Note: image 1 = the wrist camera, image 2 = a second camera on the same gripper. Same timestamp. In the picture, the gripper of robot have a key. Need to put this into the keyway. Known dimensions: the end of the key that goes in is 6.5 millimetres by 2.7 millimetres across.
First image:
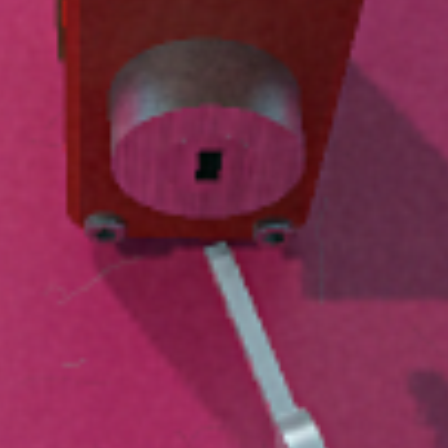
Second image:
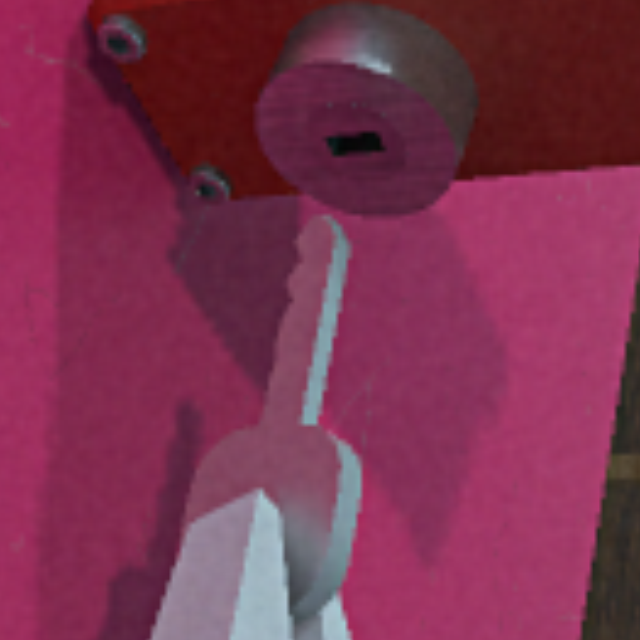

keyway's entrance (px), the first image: (209,165)
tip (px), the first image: (214,248)
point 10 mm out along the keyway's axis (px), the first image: (213,233)
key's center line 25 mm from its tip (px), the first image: (288,426)
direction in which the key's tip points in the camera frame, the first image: [-0.39, -0.88, 0.28]
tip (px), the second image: (325,220)
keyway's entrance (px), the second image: (354,143)
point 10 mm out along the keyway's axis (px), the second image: (330,205)
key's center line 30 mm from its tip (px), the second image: (276,472)
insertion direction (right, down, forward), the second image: [0.28, -0.81, 0.52]
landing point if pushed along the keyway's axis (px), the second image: (355,144)
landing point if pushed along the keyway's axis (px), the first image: (209,164)

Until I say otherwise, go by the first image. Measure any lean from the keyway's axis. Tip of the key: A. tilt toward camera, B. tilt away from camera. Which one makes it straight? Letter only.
B

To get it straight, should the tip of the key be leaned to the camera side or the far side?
Lean it 3° to the far side.

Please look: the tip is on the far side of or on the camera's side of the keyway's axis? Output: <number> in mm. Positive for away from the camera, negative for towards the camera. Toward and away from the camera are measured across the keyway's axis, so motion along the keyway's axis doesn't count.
0

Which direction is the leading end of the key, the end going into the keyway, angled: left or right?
left

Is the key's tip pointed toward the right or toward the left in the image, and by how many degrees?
Toward the left, 17°

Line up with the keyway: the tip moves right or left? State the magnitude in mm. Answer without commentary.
0 mm
